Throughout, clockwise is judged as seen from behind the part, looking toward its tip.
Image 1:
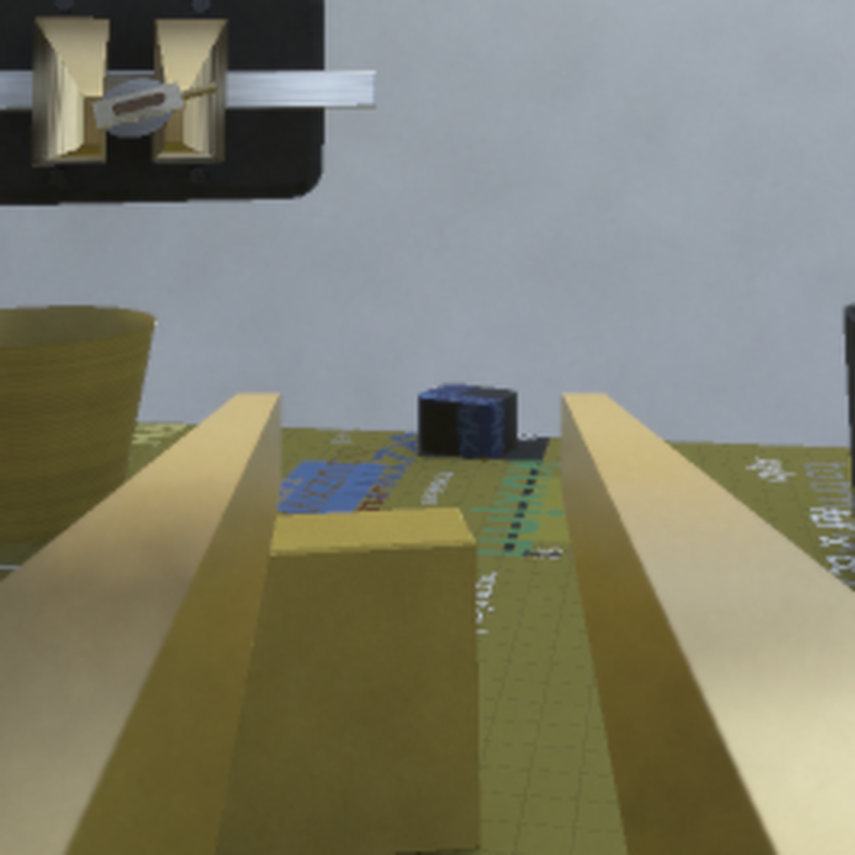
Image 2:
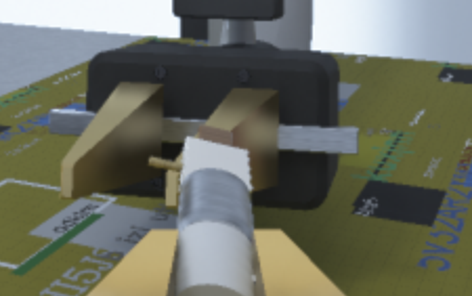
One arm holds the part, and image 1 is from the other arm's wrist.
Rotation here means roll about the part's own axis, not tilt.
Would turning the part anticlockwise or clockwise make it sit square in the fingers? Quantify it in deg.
anticlockwise, 13.7°
